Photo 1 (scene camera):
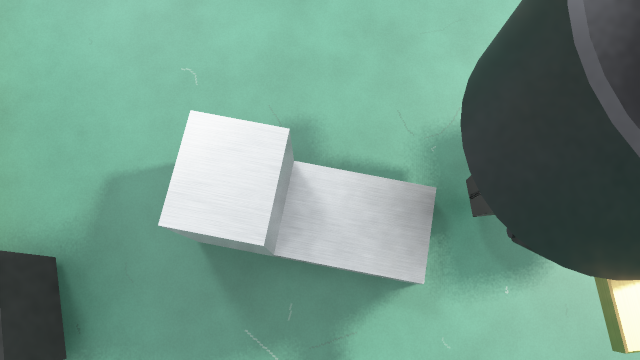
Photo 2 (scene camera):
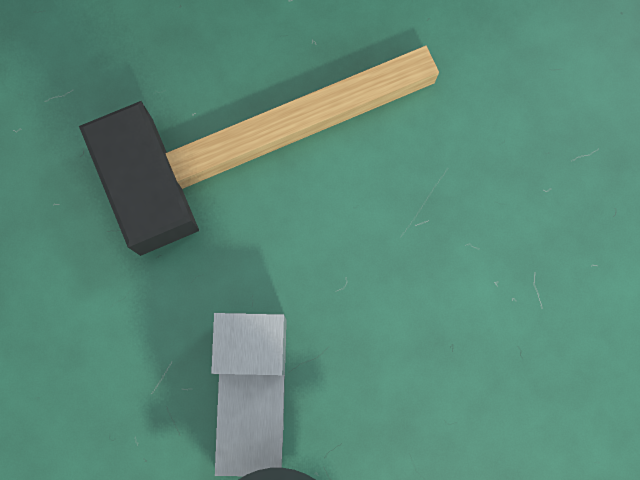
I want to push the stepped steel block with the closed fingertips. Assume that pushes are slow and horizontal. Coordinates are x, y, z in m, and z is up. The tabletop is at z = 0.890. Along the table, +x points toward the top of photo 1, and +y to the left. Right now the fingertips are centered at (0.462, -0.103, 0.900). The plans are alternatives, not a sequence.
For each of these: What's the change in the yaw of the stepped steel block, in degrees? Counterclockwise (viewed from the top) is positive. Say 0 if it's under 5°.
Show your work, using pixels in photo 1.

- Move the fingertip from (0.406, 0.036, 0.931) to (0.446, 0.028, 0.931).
Center of mass: (275, 201)
Path: (151, 328) to (180, 218)
Looking along the push, its line passes 0.032 m left of the center of mass.
Pushing on the left turns it clockwise.
Answer: -14

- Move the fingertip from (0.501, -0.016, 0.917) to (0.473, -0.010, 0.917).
Center of mass: (275, 201)
Path: (297, 101) to (284, 161)
Looking along the push, its line passes 0.001 m left of the center of mass.
That leaves almost no lever to turn it.
Answer: 0
